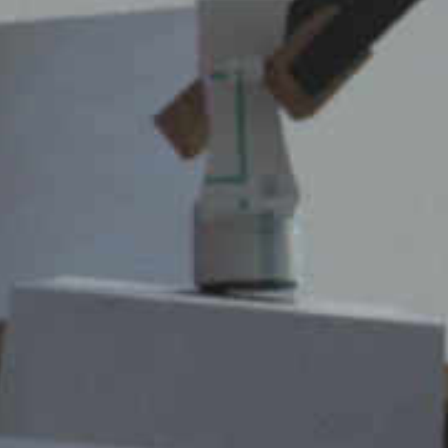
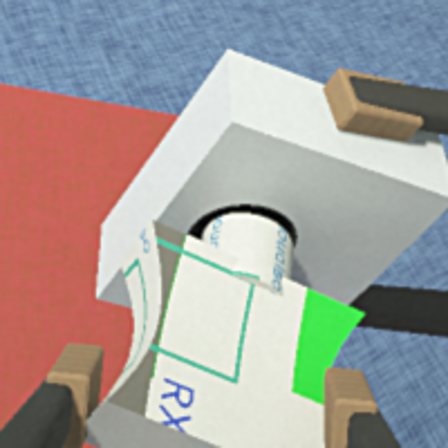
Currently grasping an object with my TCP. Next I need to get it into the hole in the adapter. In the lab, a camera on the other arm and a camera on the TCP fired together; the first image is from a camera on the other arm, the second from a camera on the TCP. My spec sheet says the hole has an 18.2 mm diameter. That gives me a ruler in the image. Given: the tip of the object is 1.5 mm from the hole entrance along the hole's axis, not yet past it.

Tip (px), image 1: [247, 286]
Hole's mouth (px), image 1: [232, 296]
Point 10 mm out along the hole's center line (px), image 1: [238, 225]
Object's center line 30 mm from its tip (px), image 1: [241, 89]
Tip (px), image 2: [248, 240]
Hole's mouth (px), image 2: [241, 239]
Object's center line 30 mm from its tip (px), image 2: [221, 412]
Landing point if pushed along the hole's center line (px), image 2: [248, 233]
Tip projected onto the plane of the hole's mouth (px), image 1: [246, 297]
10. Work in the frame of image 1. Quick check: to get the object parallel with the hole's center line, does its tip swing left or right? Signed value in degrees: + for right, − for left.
-6
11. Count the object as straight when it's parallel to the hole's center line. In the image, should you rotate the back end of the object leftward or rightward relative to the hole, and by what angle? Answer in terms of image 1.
Rightward, 6°
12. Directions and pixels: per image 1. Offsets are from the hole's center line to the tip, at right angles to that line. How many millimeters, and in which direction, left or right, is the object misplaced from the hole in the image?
2.1 mm, right
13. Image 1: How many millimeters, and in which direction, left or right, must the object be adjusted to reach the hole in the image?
2.1 mm, left
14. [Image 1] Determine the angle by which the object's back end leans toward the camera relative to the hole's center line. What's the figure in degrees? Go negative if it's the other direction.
-9
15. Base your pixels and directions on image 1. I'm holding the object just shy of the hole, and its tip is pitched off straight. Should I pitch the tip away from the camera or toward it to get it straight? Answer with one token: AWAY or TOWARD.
AWAY
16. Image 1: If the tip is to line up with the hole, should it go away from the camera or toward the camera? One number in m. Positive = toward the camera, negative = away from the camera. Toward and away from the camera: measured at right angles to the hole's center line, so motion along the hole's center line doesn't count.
-0.0001
